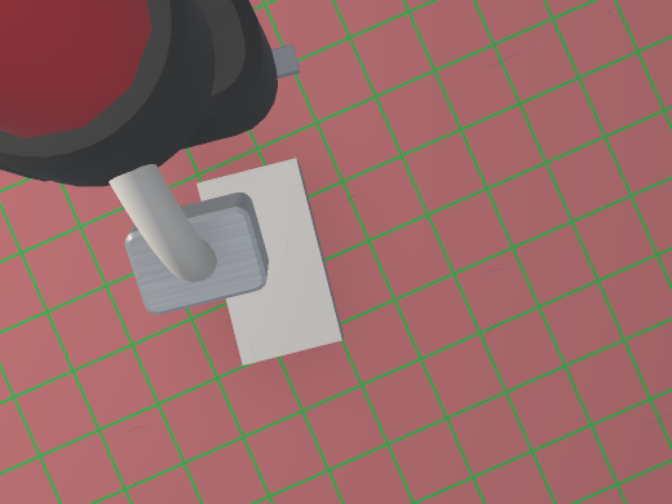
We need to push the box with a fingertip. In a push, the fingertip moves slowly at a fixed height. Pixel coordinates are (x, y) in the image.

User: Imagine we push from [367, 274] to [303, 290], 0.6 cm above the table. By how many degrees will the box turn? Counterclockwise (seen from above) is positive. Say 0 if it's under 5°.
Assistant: -19

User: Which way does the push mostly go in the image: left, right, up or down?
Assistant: left
